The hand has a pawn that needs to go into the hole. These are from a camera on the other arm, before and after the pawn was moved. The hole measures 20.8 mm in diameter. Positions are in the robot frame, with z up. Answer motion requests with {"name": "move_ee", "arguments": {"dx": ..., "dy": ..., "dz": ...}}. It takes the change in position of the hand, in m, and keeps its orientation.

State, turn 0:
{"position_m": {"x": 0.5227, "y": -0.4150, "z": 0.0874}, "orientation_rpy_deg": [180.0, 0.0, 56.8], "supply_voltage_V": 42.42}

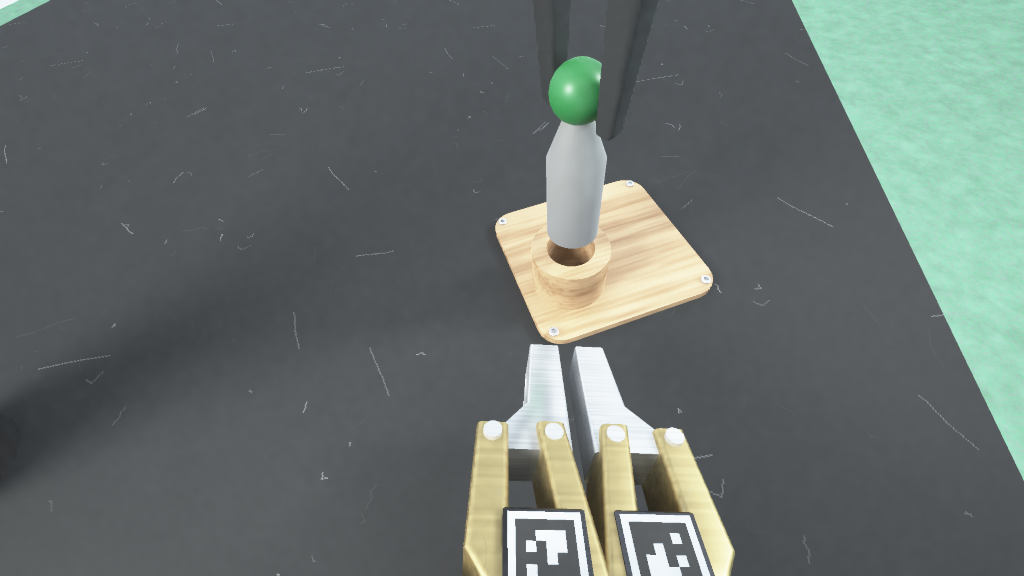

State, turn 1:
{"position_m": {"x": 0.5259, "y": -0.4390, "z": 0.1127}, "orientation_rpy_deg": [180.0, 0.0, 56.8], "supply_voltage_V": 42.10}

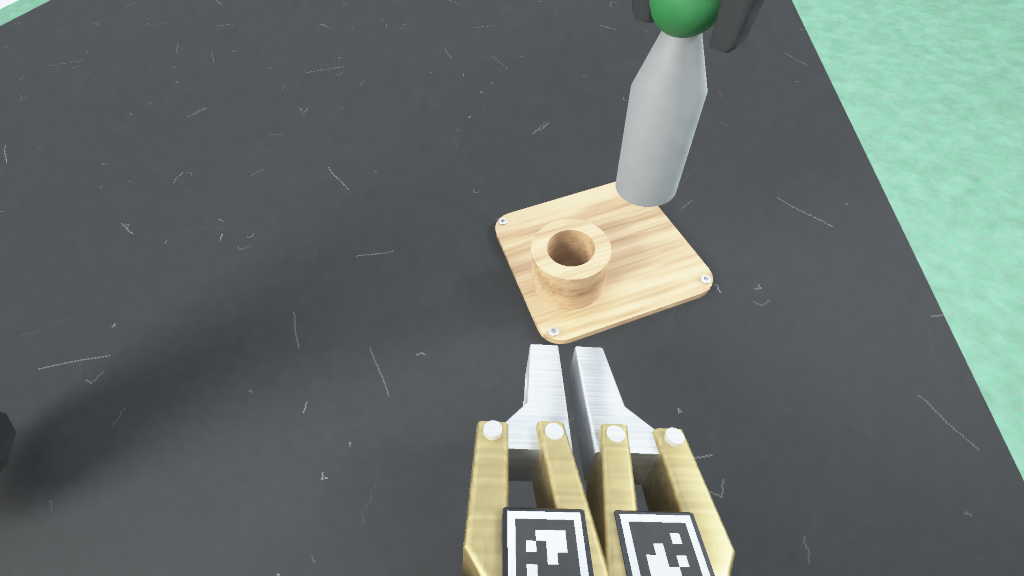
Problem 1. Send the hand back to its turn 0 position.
{"name": "move_ee", "arguments": {"dx": -0.0032, "dy": 0.0240, "dz": -0.0253}}
